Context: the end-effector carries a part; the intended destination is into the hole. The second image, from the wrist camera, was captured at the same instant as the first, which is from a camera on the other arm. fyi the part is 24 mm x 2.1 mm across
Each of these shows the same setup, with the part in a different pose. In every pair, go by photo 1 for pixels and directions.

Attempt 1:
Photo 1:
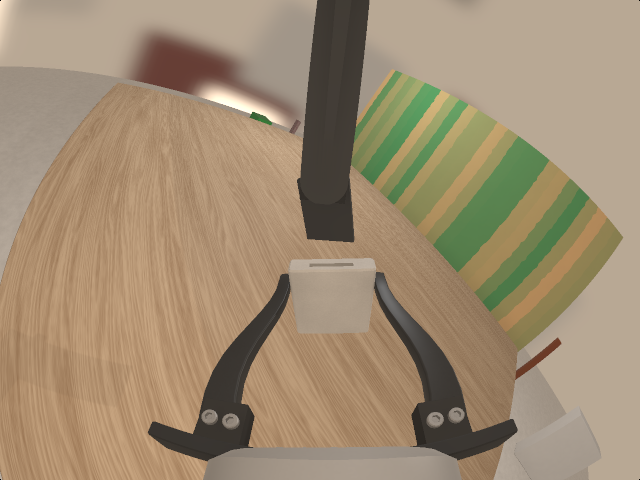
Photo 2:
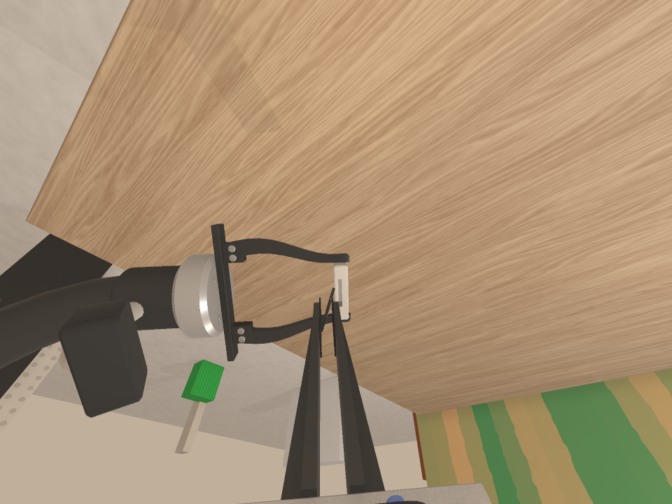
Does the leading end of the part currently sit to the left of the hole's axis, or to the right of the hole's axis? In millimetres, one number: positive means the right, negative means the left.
0
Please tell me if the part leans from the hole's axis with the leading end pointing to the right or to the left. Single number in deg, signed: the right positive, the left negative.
5
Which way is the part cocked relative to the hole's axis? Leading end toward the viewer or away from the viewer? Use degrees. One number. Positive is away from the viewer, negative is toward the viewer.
2
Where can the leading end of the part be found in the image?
(330, 239)

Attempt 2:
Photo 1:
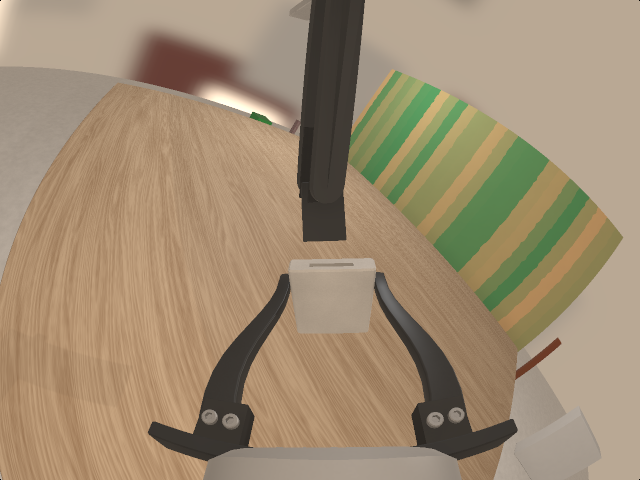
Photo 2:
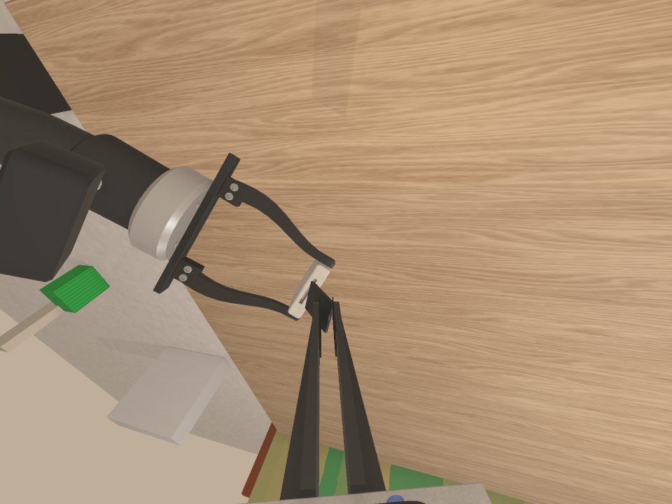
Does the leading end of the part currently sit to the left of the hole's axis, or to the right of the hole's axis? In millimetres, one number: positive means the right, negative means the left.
-3
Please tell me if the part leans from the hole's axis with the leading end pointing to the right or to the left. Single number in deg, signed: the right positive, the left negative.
2
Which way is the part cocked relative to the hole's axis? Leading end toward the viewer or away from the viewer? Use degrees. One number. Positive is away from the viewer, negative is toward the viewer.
-34
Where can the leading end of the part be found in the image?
(325, 241)

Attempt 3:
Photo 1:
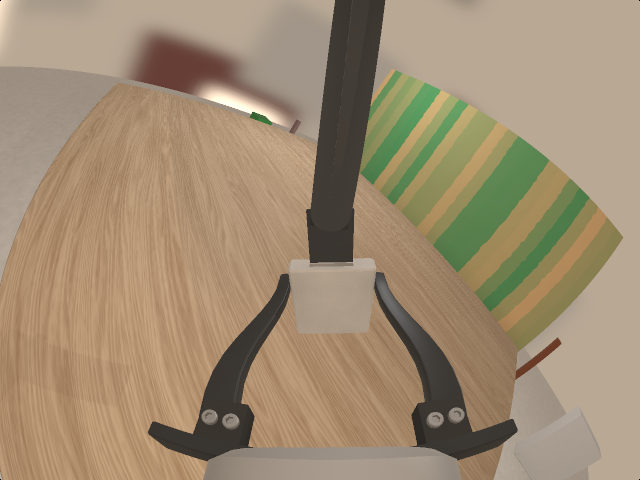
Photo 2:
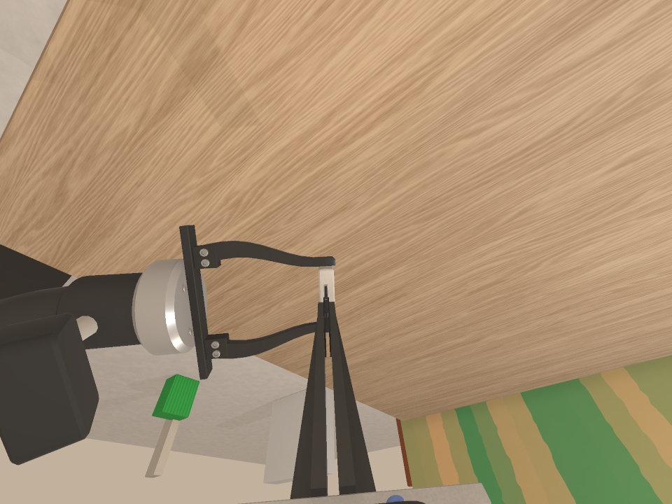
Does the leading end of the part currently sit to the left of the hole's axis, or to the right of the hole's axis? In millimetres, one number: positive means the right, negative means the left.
0
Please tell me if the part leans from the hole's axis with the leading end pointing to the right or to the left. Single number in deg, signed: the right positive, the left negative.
0
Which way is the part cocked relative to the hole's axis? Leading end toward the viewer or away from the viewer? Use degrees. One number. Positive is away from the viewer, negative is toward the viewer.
0
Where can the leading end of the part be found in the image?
(331, 261)

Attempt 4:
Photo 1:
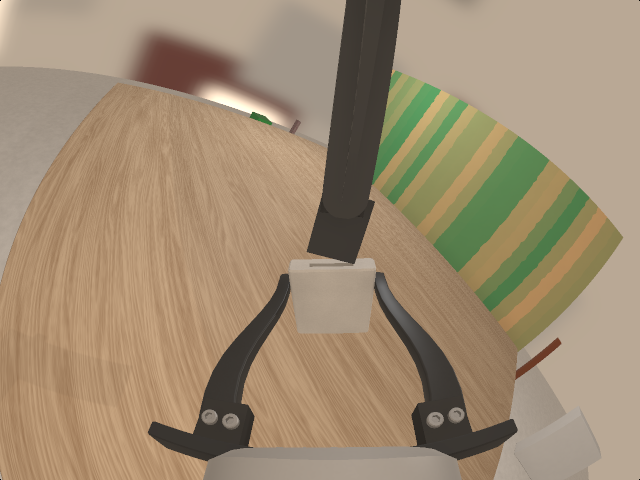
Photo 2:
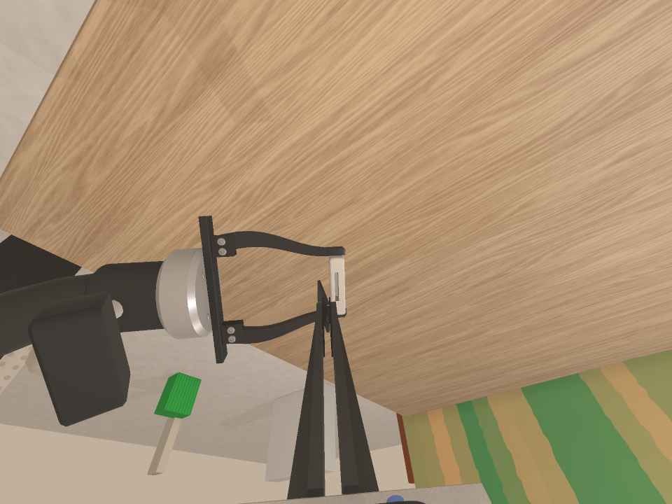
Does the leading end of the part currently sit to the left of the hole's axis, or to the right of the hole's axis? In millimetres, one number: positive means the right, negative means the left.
0
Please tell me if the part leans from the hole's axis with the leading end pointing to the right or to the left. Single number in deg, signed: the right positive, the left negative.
-17
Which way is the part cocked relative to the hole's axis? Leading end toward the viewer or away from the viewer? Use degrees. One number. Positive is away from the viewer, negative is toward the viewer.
-12
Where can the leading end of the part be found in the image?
(330, 257)

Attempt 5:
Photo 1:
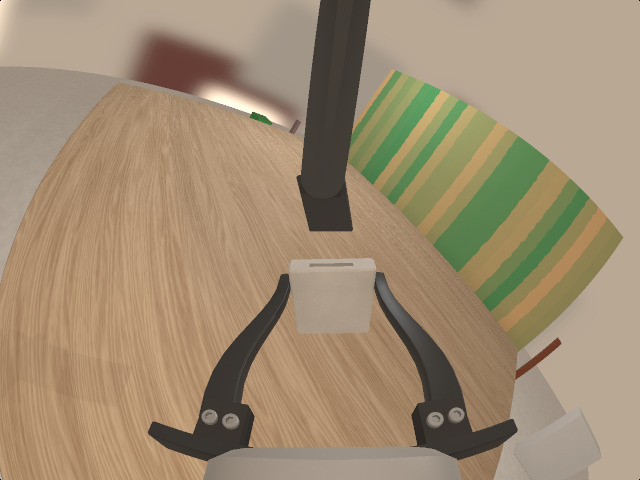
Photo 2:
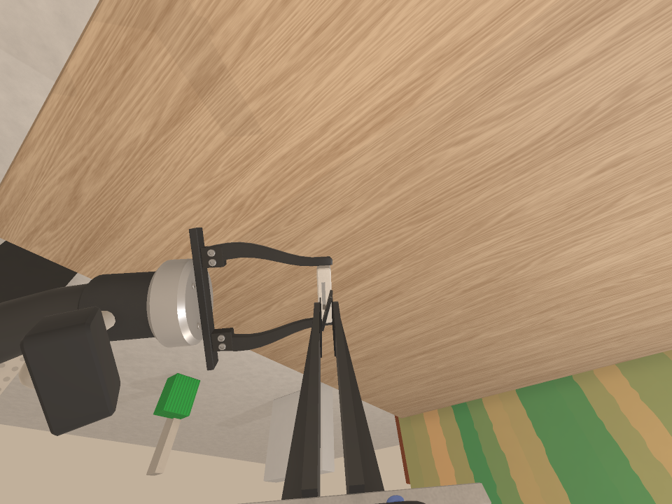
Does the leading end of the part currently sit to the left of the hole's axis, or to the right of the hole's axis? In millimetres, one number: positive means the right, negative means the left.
0
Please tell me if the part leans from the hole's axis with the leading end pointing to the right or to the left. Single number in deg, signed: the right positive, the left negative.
9
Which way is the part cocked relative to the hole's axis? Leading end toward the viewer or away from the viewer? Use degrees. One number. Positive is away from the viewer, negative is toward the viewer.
2
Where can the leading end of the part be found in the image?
(330, 230)

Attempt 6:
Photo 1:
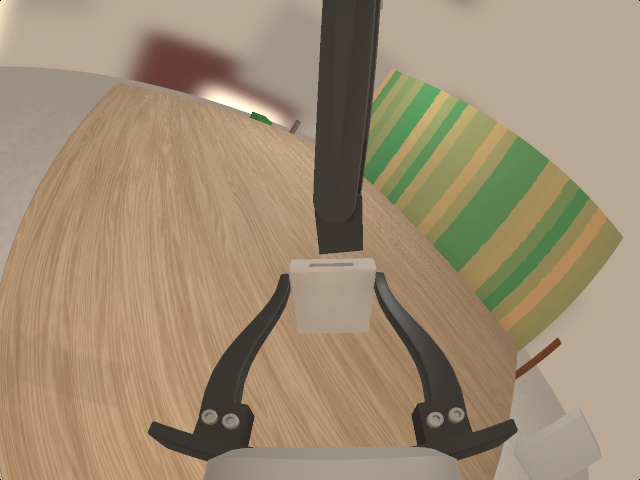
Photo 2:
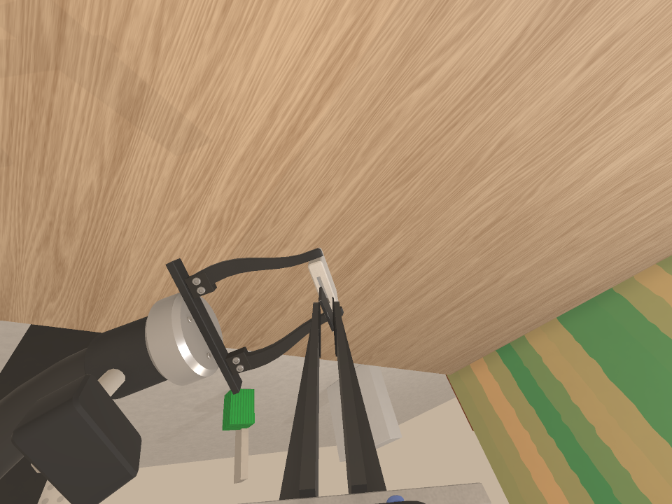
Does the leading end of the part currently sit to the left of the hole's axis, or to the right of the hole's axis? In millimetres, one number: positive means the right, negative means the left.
5
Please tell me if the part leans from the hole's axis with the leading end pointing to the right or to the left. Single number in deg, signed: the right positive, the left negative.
3
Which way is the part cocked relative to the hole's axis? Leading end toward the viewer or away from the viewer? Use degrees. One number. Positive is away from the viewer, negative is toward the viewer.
0
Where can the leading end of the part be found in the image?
(341, 251)
